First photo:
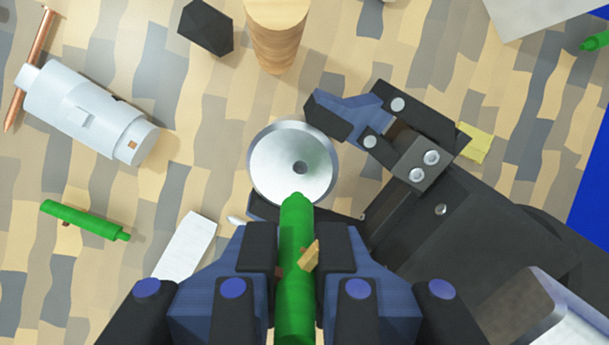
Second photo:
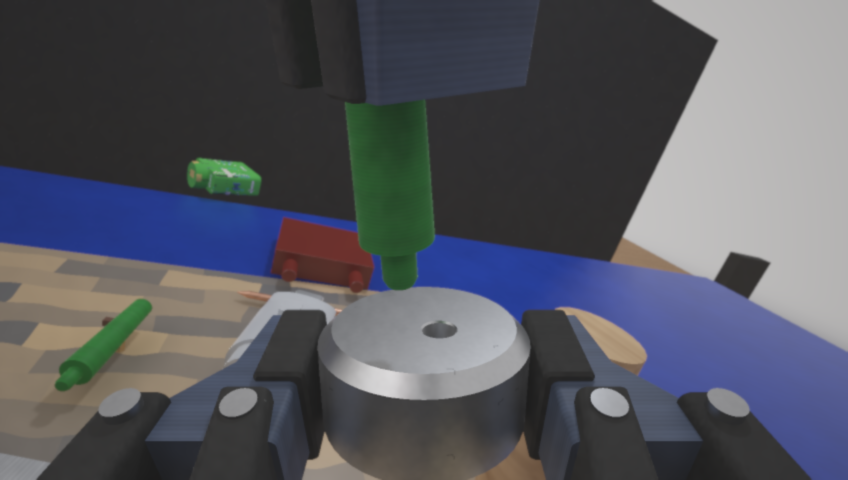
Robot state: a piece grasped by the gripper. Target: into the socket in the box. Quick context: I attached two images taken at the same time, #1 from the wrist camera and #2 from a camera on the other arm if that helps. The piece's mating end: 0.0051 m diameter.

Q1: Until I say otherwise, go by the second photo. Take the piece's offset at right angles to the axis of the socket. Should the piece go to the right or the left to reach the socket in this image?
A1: The right

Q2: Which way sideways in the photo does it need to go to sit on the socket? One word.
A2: right

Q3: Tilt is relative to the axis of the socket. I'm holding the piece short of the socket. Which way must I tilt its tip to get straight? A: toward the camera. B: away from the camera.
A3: A

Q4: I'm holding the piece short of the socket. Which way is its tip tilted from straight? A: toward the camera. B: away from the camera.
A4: B

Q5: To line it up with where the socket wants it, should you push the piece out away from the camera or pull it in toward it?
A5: Push out

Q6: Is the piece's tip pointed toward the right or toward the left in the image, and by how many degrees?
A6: Toward the right, 3°

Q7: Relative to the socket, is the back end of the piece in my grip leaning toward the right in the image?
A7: No

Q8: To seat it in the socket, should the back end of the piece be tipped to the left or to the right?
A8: right
